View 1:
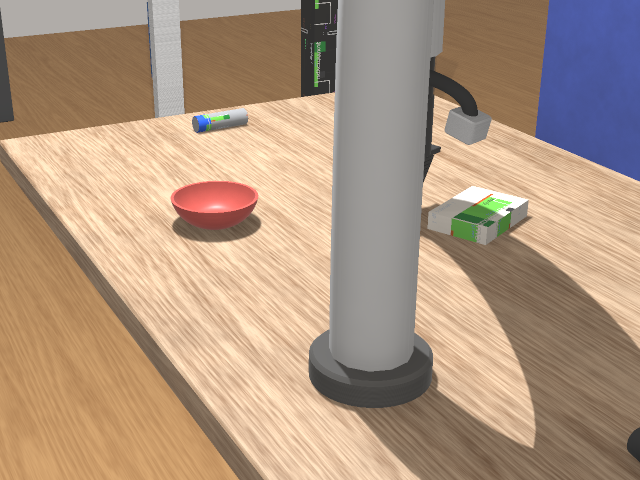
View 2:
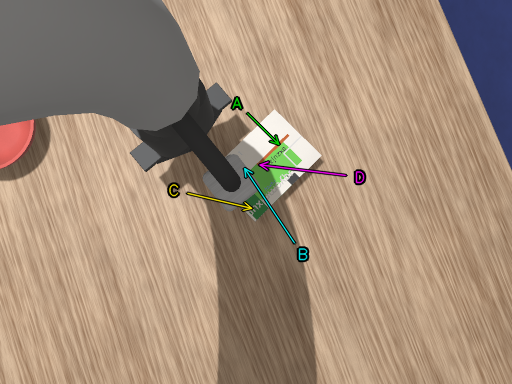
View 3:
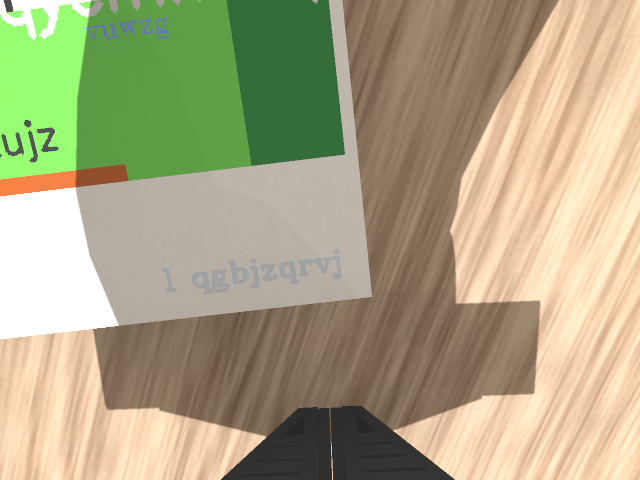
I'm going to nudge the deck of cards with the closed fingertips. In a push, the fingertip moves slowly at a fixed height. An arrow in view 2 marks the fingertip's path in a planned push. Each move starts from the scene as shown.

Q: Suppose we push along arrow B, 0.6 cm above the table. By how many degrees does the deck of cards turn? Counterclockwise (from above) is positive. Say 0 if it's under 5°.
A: -26

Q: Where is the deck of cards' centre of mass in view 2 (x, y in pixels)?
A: (264, 166)

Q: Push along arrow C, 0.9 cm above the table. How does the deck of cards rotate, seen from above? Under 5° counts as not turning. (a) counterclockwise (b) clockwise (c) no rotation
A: a
